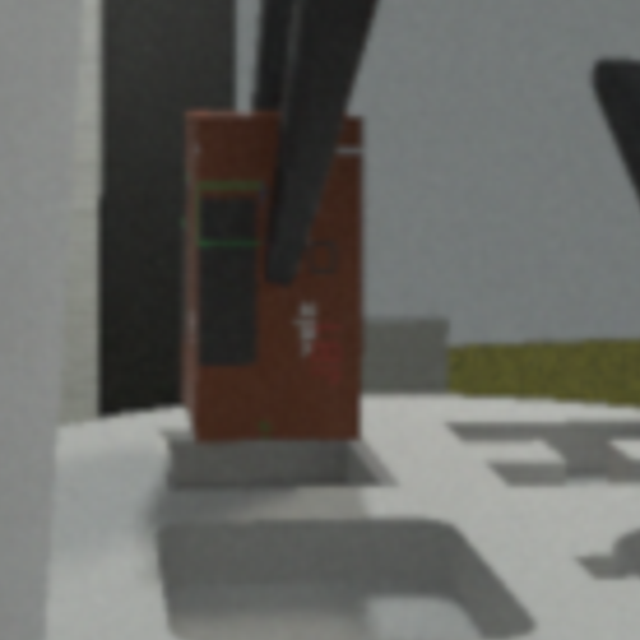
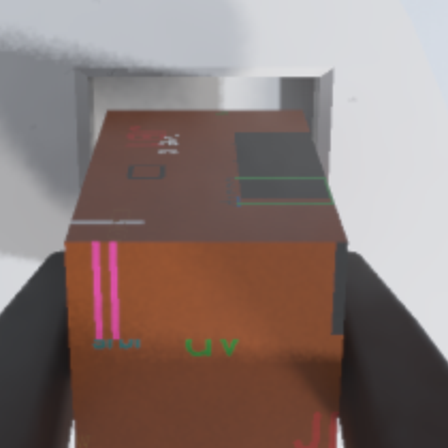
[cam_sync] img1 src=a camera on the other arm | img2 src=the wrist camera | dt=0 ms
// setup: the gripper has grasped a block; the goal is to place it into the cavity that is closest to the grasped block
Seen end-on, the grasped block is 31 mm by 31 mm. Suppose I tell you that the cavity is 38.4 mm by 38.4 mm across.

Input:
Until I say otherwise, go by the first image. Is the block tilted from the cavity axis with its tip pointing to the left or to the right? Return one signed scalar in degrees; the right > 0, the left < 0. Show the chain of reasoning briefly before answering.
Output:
Tip at [267, 420]
50 mm back along its center line: [269, 165]
If it were straight, that would be at [269, 165]
The difference has a component of 0.0 px to the right
At about 5.13 px/mm, that's 0.0 / 5.13 = 0.0 mm
Its back end leans asin(0.0 / 50) = 0° that way
=> 0
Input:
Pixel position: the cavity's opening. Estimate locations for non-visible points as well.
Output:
[269, 455]
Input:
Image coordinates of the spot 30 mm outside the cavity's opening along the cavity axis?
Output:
[270, 303]
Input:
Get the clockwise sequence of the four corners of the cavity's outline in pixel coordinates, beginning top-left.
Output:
[166, 432], [347, 429], [388, 482], [179, 487]
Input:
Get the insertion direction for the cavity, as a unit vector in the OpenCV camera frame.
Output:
[-0.01, 1.00, 0.02]
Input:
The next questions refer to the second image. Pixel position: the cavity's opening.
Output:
[203, 191]
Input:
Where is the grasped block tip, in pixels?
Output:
[204, 202]
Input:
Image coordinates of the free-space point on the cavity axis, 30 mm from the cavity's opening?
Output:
[204, 255]
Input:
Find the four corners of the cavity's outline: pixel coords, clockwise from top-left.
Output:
[86, 79], [321, 79], [311, 294], [95, 294]
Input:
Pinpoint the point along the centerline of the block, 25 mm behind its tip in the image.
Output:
[205, 257]
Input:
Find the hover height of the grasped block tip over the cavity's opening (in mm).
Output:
7.1
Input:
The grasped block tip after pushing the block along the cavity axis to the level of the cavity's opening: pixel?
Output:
[204, 189]
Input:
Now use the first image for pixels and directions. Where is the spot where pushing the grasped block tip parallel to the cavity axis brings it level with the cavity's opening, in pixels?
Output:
[267, 455]
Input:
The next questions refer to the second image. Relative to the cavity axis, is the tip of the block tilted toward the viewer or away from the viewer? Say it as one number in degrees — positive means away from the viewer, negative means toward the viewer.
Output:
0
